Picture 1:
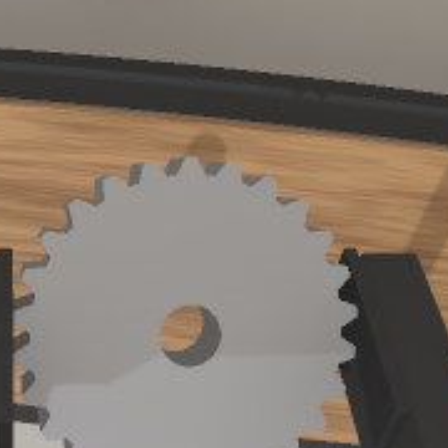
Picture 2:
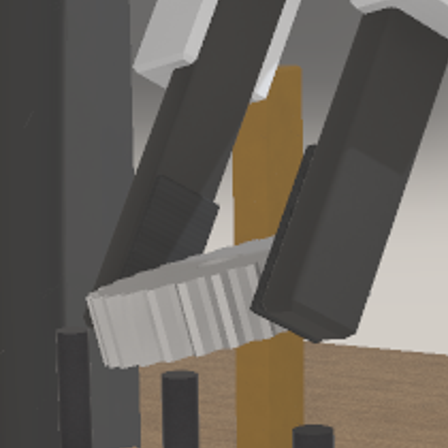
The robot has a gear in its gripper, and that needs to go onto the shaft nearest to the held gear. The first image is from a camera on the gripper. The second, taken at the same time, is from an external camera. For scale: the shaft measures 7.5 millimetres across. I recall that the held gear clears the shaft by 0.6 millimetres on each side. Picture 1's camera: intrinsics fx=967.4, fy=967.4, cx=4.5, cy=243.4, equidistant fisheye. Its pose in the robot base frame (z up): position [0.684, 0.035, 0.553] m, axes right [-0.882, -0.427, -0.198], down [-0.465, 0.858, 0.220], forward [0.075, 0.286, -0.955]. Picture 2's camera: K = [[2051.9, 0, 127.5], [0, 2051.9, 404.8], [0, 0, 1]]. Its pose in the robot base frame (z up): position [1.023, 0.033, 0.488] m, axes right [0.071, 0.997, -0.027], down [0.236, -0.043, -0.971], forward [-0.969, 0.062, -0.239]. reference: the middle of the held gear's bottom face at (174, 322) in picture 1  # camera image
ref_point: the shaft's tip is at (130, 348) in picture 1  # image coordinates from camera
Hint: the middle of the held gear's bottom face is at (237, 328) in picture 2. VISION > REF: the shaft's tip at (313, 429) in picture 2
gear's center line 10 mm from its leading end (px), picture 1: (186, 333)
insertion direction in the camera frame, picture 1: [0.20, -0.22, 0.96]
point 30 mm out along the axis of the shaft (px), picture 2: (312, 264)
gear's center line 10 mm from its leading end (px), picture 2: (222, 274)
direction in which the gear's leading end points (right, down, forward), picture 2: [0.26, 0.95, 0.14]
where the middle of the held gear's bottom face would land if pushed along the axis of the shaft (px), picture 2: (238, 429)
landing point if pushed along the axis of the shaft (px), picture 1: (177, 289)

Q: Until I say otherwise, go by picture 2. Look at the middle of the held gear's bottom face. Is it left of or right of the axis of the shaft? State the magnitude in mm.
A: left, 13.4 mm

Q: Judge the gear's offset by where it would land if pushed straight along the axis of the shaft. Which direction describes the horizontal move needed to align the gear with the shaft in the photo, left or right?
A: Right

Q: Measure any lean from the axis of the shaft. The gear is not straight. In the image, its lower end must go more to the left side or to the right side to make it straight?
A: left

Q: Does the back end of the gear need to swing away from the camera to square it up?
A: No

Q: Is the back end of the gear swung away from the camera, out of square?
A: Yes

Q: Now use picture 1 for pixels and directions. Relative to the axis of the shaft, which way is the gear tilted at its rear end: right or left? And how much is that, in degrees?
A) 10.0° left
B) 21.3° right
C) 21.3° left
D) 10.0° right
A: D

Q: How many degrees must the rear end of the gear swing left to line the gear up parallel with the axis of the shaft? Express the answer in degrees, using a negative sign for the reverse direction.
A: +10.0
